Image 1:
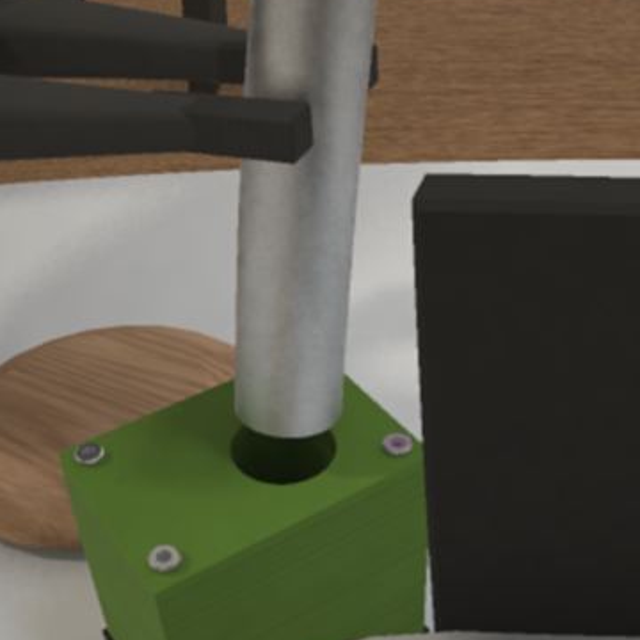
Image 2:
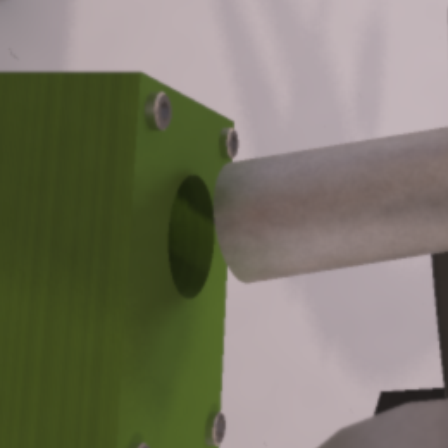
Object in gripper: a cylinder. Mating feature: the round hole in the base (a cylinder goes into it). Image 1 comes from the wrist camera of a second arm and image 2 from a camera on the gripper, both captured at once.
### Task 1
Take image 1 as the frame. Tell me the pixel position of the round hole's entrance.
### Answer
(283, 447)

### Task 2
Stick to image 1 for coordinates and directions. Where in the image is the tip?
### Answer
(288, 407)

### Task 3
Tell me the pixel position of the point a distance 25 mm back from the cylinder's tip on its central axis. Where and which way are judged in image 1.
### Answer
(292, 299)

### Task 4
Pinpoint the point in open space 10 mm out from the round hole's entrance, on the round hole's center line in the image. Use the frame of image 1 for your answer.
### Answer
(280, 411)

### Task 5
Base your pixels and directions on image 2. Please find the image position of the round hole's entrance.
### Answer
(192, 236)

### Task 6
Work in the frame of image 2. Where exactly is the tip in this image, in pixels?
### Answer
(241, 222)

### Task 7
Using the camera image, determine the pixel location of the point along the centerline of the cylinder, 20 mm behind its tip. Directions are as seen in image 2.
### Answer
(348, 205)

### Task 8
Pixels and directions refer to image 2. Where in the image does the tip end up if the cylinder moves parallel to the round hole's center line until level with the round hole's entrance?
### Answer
(191, 222)

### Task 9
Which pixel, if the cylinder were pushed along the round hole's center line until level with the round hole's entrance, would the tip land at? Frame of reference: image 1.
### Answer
(290, 439)

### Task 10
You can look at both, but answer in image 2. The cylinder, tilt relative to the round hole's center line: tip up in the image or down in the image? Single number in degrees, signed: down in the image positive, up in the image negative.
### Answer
+8

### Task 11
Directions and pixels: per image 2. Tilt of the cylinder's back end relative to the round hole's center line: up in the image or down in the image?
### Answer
Up

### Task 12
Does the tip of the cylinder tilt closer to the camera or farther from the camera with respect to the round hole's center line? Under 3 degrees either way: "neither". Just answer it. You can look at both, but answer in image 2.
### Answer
Farther

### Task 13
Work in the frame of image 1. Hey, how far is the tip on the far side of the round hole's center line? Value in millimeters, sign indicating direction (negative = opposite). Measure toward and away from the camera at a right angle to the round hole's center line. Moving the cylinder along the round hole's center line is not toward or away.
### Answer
+2.1
